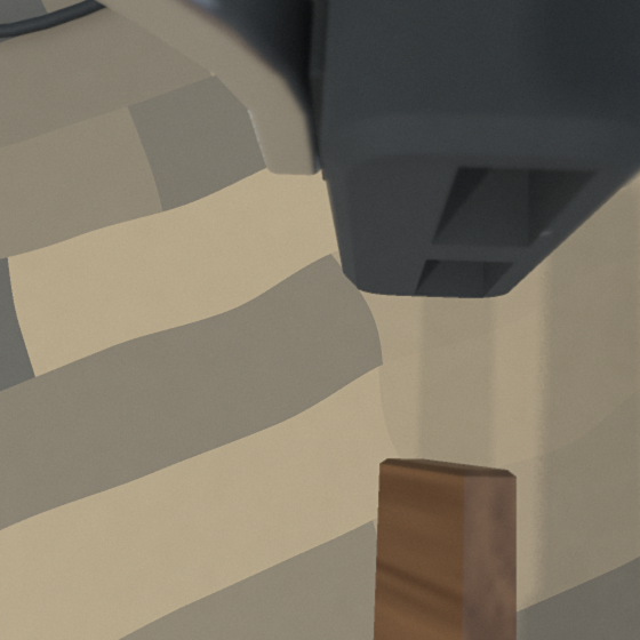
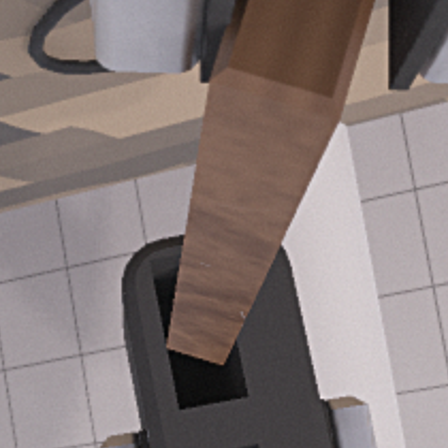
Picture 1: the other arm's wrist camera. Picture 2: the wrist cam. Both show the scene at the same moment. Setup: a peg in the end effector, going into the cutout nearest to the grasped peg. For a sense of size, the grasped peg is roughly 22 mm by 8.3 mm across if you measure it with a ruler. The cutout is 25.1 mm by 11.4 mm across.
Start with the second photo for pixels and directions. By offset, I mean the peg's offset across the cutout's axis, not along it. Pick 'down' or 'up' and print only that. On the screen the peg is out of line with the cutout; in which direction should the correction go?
down

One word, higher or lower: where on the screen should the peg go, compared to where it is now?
lower

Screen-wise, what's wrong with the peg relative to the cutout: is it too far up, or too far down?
It's too far up on the screen.

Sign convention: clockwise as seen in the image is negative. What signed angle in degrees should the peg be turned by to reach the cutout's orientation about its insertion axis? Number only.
28

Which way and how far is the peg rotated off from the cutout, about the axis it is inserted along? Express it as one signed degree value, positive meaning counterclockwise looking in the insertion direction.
-28°

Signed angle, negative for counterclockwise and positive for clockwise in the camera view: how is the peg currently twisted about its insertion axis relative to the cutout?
28°

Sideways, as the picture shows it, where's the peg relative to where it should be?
Too far right
